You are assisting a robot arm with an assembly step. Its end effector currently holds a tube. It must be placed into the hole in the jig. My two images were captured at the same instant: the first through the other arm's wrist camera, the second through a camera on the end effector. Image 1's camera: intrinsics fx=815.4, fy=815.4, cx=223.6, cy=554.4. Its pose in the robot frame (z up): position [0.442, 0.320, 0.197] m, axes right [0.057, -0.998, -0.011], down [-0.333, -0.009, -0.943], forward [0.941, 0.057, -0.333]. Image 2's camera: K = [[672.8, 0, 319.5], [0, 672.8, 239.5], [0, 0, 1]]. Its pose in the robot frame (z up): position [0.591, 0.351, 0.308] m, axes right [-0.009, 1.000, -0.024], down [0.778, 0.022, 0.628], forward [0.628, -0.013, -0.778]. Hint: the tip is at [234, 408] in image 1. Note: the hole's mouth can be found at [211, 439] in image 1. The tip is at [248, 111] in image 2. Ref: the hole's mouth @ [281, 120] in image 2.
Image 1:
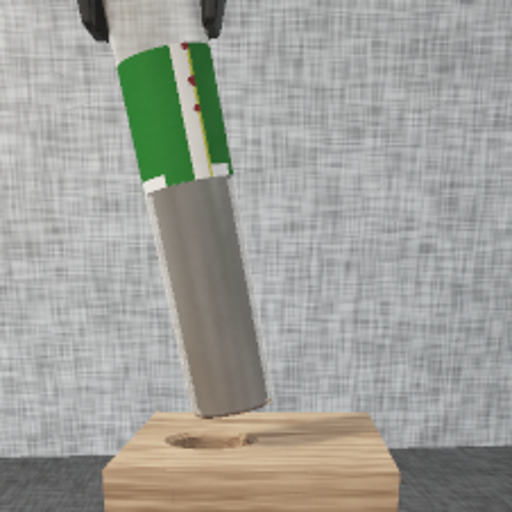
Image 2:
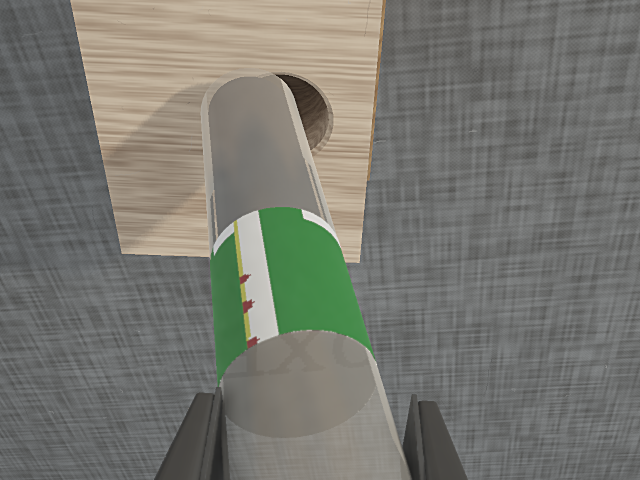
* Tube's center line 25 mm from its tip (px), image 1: [215, 317]
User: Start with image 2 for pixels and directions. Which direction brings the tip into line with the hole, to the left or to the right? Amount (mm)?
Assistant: Right, 8.6 mm
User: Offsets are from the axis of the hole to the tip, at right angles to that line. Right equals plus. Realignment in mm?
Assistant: 8.6 mm
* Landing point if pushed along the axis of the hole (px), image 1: [234, 445]
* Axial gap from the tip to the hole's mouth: 10.4 mm
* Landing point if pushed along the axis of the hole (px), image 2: [252, 91]
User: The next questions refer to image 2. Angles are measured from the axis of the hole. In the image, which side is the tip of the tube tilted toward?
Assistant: Left
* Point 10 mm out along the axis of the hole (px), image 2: [278, 139]
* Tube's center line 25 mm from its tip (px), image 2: [258, 164]
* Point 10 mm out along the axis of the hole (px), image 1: [210, 405]
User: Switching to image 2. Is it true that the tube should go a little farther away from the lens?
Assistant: Yes
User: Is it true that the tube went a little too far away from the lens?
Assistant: No
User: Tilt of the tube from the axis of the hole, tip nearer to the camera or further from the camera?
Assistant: Further
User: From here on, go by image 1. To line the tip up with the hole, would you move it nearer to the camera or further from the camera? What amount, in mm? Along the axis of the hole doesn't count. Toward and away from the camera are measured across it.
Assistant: Further, 8.6 mm
